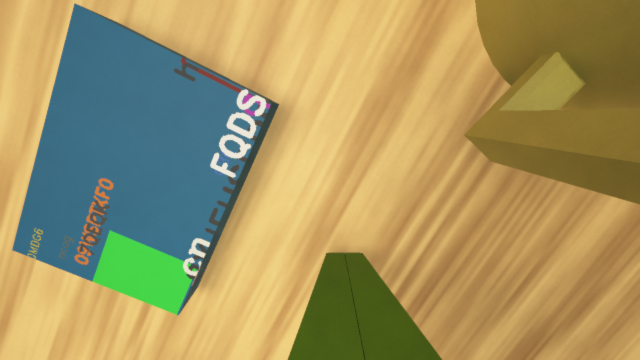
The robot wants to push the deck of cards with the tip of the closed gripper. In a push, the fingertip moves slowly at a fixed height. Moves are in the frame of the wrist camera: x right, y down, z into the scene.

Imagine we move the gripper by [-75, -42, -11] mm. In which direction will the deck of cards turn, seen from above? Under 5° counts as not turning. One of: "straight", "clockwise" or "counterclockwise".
counterclockwise

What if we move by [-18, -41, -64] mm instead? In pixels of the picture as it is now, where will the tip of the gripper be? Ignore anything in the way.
[265, 112]

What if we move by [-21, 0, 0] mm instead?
[289, 257]
